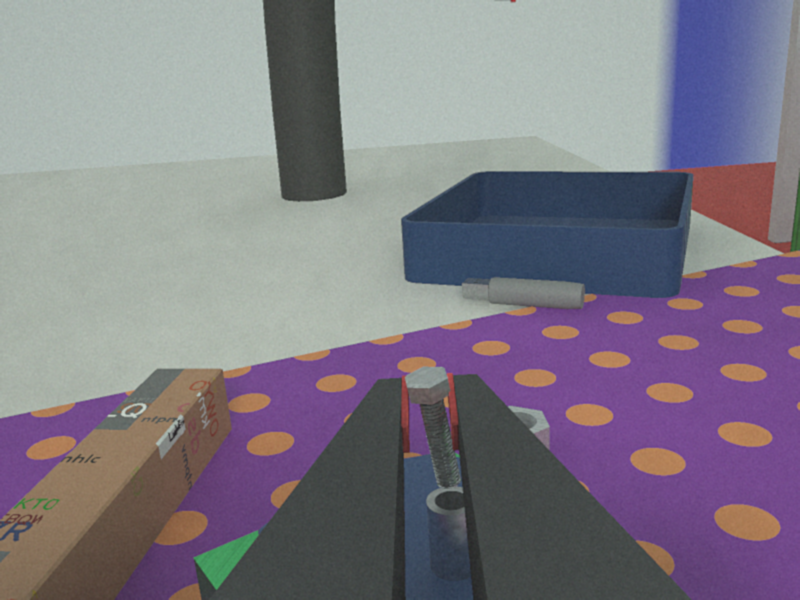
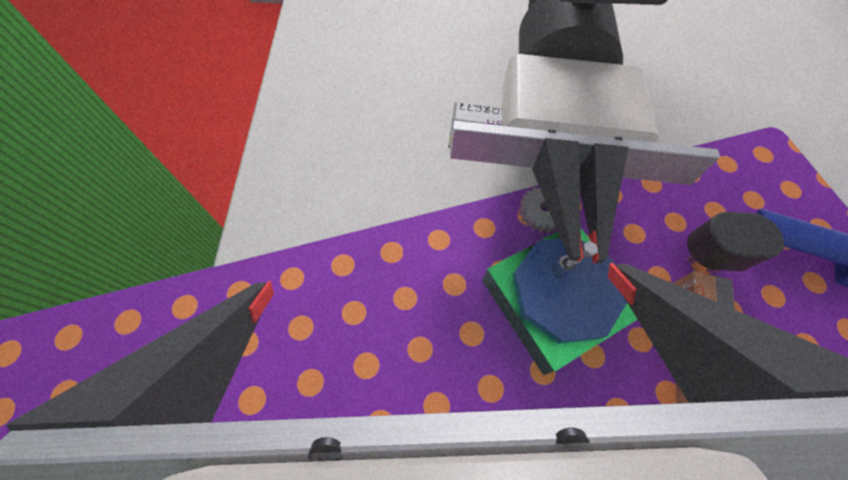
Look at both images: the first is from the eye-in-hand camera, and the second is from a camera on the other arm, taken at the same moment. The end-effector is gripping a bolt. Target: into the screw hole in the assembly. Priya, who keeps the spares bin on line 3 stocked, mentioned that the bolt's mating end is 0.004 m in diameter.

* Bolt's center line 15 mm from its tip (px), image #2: [586, 251]
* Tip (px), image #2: [569, 264]
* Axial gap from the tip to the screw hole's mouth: 2 mm
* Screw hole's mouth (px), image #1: [451, 500]
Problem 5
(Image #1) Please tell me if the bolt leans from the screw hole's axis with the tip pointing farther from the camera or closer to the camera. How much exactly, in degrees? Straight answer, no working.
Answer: Farther, 2 degrees
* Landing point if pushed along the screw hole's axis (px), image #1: [449, 494]
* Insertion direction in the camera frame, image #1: [0.06, 0.94, 0.34]
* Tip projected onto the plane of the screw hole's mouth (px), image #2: [568, 265]
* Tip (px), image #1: [449, 482]
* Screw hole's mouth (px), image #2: [567, 262]
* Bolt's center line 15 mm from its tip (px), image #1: [431, 401]
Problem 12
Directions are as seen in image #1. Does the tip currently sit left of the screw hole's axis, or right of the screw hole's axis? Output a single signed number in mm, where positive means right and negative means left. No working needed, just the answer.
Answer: 0
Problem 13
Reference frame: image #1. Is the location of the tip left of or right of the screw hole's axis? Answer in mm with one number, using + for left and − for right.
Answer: 0
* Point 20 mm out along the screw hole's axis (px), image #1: [446, 387]
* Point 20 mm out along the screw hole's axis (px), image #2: [583, 246]
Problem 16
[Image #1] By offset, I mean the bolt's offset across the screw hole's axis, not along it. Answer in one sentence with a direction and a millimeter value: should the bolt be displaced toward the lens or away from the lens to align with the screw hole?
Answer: It should be displaced 2 mm toward the lens.
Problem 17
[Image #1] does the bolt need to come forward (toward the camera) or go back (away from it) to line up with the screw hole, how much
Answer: forward, 2 mm
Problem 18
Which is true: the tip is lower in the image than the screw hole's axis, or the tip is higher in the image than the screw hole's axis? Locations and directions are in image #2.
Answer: Lower
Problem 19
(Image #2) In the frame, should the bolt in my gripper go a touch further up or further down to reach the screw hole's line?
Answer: up
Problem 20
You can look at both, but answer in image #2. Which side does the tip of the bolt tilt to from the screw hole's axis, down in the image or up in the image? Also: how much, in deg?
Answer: Down, 1 degree
